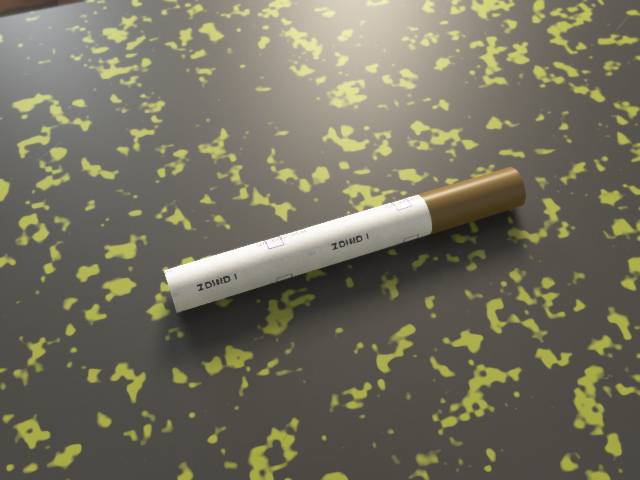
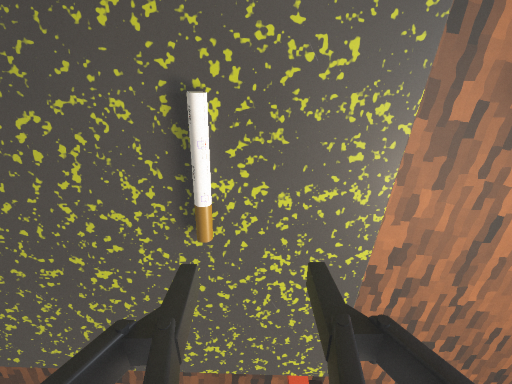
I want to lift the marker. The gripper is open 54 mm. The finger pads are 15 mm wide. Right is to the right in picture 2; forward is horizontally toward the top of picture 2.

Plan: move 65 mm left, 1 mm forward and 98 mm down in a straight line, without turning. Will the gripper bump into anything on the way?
No
